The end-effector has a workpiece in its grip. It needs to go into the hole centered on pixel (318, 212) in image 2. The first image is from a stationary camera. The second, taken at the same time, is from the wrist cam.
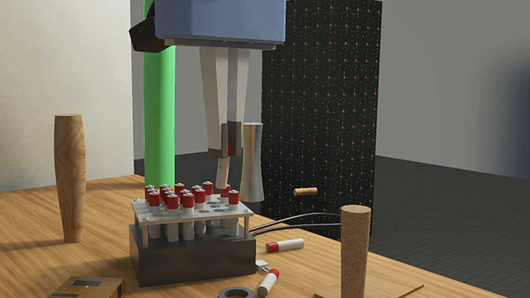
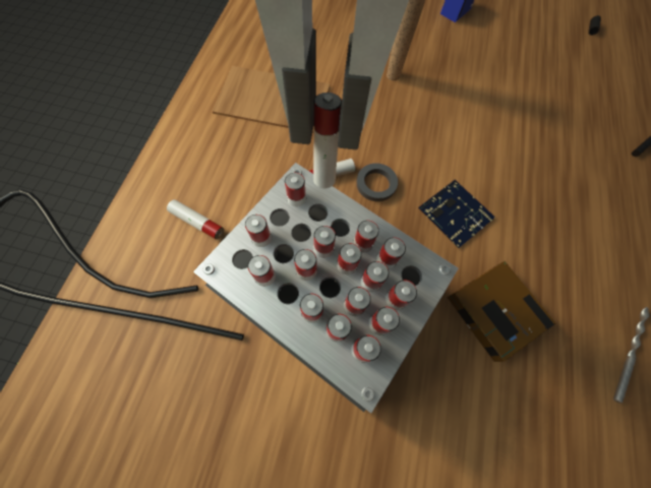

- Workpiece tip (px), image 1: (220,187)
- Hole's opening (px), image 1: (218,210)
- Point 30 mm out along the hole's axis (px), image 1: (218,180)
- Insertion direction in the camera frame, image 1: [-0.01, 0.99, 0.15]
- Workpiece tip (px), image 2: (324,180)
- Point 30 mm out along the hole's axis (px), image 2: (318,183)
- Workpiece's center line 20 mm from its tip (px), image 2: (325,149)
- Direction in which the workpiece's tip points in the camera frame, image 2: [-0.03, 0.49, 0.87]
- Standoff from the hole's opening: 24 mm
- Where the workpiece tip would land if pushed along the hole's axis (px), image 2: (323,204)
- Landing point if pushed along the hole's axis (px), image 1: (220,211)

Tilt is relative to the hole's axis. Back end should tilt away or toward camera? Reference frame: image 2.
toward

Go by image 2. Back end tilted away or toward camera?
away

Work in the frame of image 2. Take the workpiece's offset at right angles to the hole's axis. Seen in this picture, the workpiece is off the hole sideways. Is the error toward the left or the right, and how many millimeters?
Toward the right, 3 mm

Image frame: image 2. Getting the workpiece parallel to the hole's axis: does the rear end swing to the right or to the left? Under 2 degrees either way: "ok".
ok

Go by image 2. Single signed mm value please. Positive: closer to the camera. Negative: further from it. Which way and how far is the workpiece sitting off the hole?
-5

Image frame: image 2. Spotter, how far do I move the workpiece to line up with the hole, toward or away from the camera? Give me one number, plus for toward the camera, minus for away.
+5 mm
